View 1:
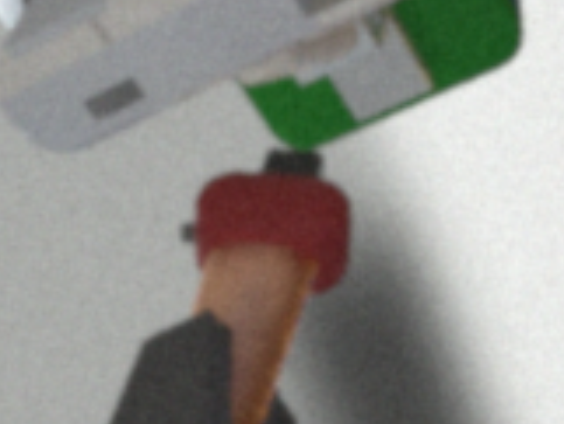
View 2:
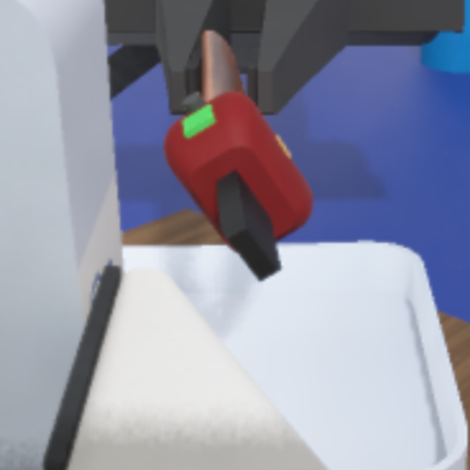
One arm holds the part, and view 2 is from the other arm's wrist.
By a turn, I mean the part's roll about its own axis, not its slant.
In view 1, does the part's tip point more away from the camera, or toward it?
Away
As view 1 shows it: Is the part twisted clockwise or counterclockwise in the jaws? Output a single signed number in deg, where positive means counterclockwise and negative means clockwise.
-30.8
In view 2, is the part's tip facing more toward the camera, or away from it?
Toward
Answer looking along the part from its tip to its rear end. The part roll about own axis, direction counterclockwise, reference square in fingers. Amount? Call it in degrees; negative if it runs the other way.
30.8
